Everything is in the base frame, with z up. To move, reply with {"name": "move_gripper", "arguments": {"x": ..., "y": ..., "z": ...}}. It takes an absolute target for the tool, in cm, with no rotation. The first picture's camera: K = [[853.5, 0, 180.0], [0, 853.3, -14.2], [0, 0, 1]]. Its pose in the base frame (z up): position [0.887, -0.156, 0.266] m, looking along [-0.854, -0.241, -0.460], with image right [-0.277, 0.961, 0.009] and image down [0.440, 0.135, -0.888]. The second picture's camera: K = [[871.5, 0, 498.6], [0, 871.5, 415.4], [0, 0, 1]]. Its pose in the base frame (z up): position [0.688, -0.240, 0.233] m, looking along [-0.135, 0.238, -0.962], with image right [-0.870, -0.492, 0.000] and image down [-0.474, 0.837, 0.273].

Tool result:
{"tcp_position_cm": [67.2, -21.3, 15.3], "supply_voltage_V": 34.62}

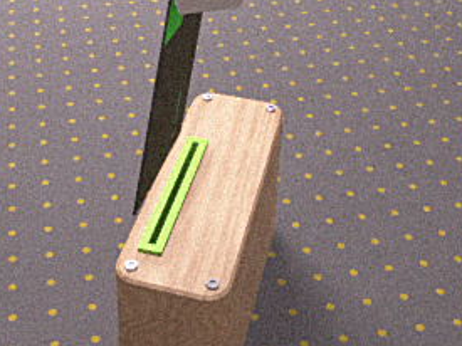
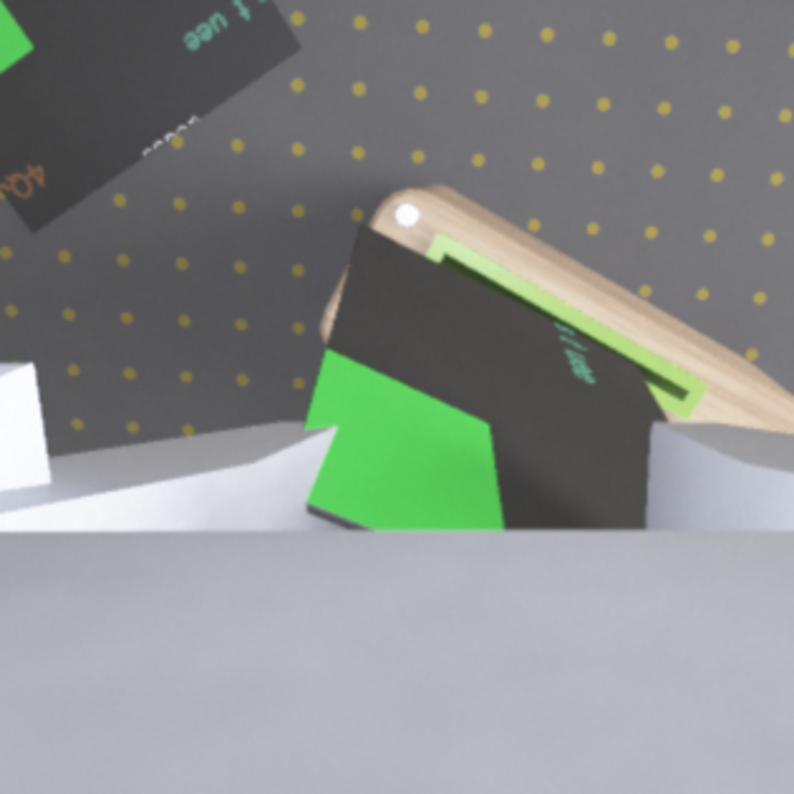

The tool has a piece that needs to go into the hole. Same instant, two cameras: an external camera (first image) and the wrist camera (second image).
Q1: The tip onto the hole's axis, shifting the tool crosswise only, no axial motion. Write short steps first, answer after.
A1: Now at [67.2, -21.3, 15.3]
Move by [-1.5, 0.2, 0.0]
x: 67.2 - 1.5 = 65.7
y: -21.3 + 0.2 = -21.1
z: 15.3 + 0.0 = 15.3
Final answer: {"name": "move_gripper", "arguments": {"x": 65.7, "y": -21.1, "z": 15.3}}
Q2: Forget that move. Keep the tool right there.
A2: {"name": "move_gripper", "arguments": {"x": 67.2, "y": -21.3, "z": 15.3}}
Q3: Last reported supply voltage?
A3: 34.62 V
